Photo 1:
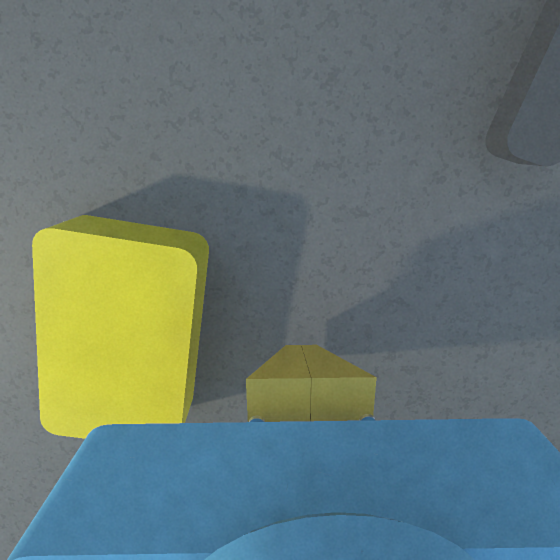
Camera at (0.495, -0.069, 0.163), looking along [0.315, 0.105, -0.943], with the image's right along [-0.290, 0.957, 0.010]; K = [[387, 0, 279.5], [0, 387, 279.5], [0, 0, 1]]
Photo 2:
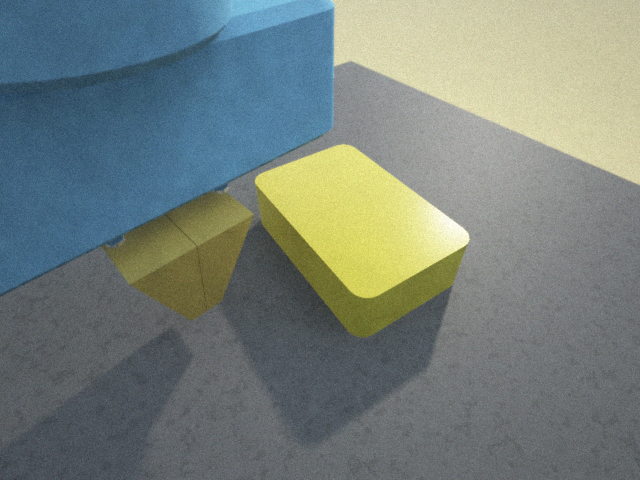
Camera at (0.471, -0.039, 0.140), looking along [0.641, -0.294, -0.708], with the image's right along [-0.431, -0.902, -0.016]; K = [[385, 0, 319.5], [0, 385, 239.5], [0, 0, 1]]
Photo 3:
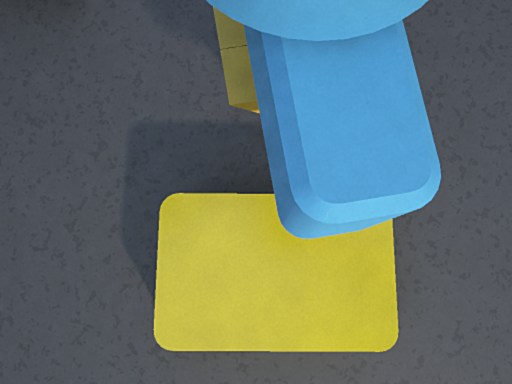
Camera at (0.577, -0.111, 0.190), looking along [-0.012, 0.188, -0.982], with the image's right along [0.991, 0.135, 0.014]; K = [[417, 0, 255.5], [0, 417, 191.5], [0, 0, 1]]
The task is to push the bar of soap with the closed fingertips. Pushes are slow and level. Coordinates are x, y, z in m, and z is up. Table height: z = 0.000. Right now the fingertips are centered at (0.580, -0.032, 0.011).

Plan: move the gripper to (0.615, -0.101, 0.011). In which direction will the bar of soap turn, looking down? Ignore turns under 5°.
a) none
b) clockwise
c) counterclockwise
b

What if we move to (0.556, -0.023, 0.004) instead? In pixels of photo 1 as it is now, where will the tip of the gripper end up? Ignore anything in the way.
(334, 314)

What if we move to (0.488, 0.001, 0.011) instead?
(456, 183)

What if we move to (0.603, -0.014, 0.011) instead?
(322, 412)

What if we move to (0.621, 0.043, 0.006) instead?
(413, 459)
